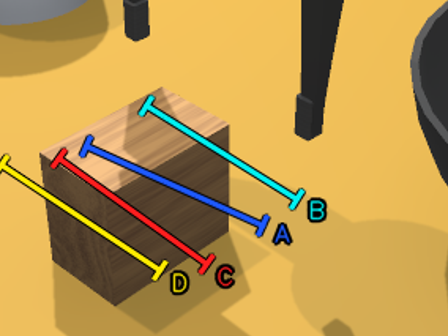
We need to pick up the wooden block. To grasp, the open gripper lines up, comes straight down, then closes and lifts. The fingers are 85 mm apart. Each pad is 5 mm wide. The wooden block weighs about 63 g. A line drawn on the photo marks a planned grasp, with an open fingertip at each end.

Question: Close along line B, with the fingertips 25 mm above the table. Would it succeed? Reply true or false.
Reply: false
